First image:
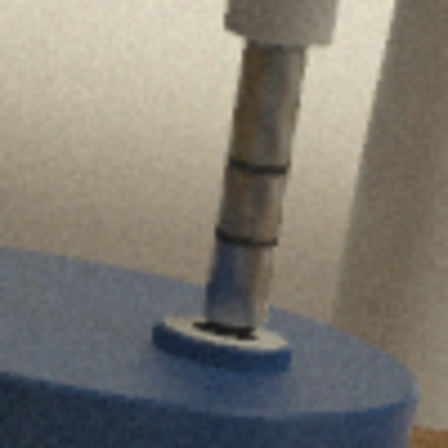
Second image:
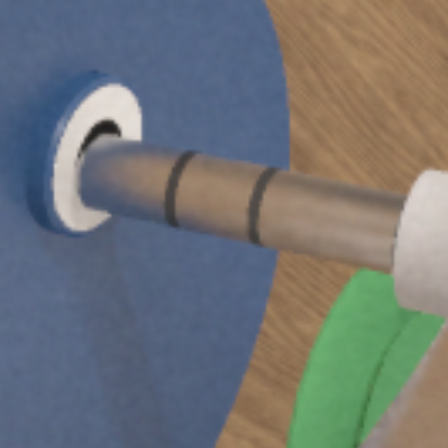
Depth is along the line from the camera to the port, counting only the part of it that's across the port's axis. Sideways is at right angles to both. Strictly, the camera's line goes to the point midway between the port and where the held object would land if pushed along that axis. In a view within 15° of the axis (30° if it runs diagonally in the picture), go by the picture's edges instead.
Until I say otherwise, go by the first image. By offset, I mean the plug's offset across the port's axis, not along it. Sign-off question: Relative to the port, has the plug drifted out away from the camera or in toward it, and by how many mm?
Out away from the camera, 2 mm
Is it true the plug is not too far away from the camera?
No
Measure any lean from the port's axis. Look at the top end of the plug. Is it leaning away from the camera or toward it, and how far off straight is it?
Toward the camera, 5 degrees
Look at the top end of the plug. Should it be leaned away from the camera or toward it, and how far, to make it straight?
Away from the camera, 5 degrees
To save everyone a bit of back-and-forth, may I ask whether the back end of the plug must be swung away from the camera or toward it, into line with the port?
Away
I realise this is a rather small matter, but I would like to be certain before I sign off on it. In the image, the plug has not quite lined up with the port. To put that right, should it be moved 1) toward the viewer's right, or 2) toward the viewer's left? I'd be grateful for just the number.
2
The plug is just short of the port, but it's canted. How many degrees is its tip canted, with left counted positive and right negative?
-2°
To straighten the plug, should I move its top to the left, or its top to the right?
Top to the right
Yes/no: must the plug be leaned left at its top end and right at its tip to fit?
no
